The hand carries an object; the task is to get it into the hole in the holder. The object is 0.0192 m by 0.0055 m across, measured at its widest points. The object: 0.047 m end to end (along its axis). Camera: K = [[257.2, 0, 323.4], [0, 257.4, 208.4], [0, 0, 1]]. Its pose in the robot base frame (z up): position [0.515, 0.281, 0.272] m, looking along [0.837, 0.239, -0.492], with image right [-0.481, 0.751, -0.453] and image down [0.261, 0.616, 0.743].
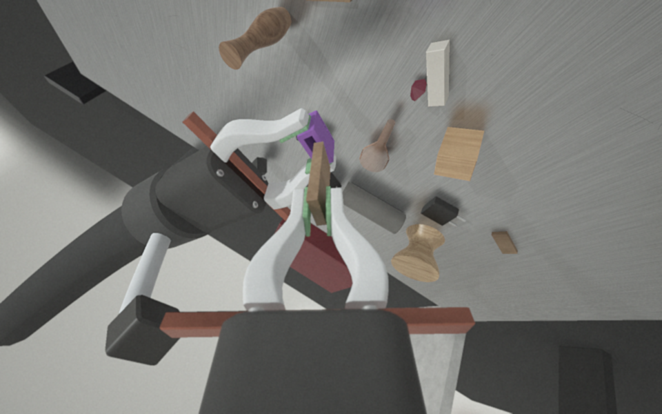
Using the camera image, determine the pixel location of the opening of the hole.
[315, 150]
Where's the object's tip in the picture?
[322, 155]
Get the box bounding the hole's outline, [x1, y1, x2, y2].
[303, 135, 327, 163]
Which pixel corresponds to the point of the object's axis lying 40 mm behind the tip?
[317, 203]
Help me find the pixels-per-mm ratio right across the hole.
1.6
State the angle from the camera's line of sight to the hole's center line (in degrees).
35°
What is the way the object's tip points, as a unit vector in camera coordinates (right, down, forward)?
[0.06, -0.74, 0.67]
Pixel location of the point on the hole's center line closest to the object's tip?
[315, 152]
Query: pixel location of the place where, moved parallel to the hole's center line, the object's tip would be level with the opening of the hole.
[322, 152]
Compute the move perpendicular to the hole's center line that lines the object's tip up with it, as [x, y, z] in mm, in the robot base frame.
[0.6, -4.4, 1.4]
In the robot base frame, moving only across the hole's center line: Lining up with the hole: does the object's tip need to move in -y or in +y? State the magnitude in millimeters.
-y, 4 mm
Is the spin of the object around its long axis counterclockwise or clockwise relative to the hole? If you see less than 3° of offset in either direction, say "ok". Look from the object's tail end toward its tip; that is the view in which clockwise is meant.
clockwise
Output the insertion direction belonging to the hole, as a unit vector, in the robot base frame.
[0.34, -0.25, -0.91]
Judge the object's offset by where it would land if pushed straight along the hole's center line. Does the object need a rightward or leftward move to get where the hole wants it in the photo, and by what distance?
Leftward, 4 mm
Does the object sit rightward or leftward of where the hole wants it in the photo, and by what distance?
Rightward, 4 mm
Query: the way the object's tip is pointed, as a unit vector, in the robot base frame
[0.34, -0.25, -0.91]
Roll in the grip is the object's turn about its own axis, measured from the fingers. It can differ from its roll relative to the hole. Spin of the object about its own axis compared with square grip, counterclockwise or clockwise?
counterclockwise
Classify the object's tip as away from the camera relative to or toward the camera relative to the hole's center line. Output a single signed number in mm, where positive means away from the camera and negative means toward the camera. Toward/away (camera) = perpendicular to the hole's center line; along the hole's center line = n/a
1
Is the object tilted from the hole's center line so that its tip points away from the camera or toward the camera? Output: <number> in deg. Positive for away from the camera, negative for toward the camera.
0
